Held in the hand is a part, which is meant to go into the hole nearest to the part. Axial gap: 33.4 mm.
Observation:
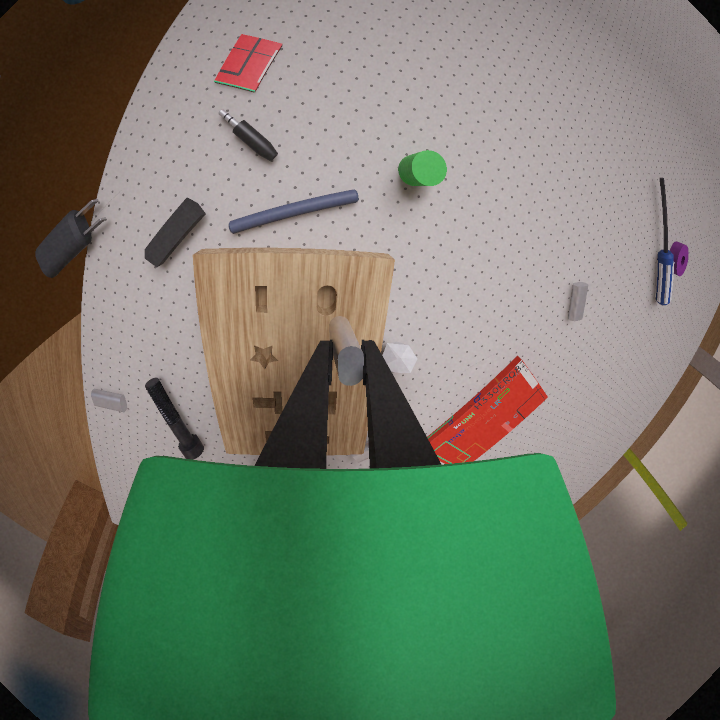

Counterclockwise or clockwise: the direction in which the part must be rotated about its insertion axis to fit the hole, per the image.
clockwise

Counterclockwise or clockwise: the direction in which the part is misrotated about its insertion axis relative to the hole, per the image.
counterclockwise

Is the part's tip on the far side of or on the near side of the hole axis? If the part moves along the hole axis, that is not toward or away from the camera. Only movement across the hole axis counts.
far side

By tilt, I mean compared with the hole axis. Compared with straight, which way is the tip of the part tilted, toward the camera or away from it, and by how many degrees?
Away from the camera, 3°

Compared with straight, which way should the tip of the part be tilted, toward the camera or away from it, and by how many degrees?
Toward the camera, 3°

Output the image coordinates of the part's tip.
[339, 333]

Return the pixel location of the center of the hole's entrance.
[326, 301]

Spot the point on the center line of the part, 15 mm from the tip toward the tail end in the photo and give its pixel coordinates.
[344, 348]

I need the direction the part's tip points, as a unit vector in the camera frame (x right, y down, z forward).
[-0.17, -0.44, 0.88]

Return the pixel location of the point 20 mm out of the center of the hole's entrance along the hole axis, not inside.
[329, 316]

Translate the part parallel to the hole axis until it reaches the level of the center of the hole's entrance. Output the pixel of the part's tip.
[333, 304]
